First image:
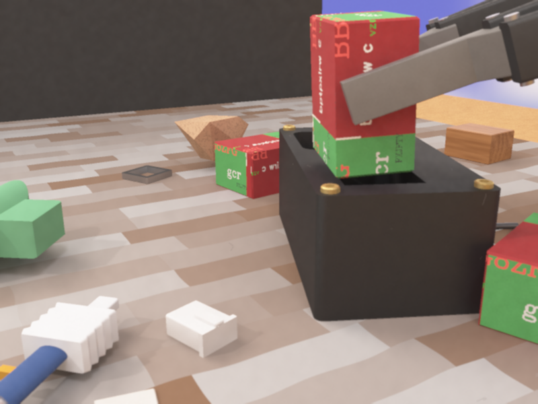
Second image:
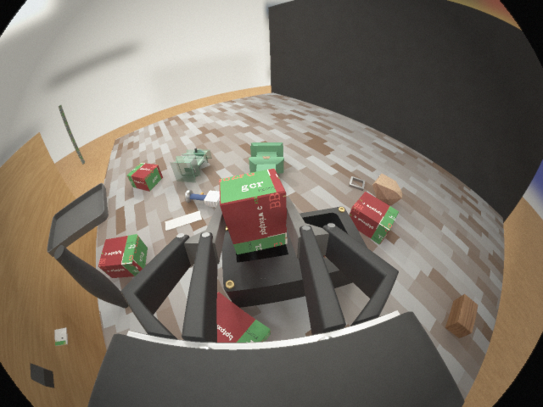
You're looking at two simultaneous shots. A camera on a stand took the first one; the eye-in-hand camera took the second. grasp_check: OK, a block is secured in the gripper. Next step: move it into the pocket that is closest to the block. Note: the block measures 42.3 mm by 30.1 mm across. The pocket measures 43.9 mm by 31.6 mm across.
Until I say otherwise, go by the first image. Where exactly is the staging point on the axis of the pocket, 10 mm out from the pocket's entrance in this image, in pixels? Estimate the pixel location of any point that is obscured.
[371, 145]
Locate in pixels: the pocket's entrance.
[370, 169]
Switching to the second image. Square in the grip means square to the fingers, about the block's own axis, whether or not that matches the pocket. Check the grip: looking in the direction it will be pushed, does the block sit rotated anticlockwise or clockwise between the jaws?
It sits rotated anticlockwise between the jaws.
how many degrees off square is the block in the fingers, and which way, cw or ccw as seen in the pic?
7° ccw
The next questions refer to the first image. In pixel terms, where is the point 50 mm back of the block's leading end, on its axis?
[360, 33]
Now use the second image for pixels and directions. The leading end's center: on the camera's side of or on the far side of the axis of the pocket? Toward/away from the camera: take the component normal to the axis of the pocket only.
far side
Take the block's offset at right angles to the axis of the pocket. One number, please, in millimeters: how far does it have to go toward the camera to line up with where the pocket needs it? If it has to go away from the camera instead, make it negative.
+4.8 mm
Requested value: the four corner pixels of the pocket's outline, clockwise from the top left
[234, 232], [280, 226], [288, 254], [236, 262]
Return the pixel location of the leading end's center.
[258, 236]
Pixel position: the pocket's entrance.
[260, 243]
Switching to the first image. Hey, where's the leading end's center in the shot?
[359, 159]
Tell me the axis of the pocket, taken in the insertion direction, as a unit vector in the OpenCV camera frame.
[0.00, 0.95, 0.31]
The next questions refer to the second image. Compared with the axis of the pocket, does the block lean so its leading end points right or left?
right
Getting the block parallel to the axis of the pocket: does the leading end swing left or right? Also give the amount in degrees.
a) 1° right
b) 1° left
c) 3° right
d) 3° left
d
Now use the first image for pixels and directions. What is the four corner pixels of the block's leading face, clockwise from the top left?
[315, 149], [378, 143], [410, 171], [338, 178]
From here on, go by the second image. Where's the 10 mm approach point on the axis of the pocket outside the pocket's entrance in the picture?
[259, 236]
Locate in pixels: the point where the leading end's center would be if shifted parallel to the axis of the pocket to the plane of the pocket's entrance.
[259, 239]
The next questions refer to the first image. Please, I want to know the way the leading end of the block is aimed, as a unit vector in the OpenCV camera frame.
[0.05, 0.93, 0.36]
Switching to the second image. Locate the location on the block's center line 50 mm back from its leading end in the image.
[250, 191]
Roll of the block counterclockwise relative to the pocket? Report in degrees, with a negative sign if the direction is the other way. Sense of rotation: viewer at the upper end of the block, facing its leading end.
+2
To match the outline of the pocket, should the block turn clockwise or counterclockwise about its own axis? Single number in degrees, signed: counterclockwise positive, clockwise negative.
-2
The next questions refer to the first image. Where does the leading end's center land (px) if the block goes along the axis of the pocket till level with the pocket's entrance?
[359, 169]
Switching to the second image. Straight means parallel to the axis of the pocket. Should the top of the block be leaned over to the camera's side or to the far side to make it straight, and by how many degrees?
To the camera's side, 3 degrees.
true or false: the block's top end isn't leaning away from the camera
false
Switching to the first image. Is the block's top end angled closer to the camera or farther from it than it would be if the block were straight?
It's angled closer to the camera.
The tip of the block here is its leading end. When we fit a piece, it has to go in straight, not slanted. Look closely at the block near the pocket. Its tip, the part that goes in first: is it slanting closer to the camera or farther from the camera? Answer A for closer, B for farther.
B
